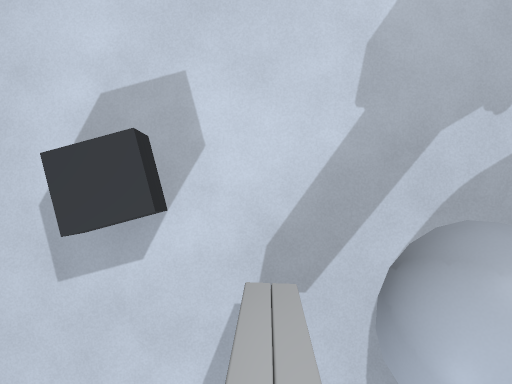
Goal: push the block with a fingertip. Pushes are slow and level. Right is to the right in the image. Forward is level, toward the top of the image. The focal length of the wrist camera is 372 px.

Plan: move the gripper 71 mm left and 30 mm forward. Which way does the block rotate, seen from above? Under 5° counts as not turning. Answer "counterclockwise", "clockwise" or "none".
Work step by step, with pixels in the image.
The push goes from (270, 299) to (57, 208).
In the image, it goes mostly left.
The center of mass is at (107, 183).
The push's line passes below the center of mass.
Pushing left, below the center of mass, turns it clockwise.
Answer: clockwise

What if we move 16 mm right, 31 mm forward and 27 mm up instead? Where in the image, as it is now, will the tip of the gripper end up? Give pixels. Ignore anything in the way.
(334, 204)

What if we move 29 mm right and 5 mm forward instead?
(358, 285)

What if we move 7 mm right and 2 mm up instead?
(291, 301)
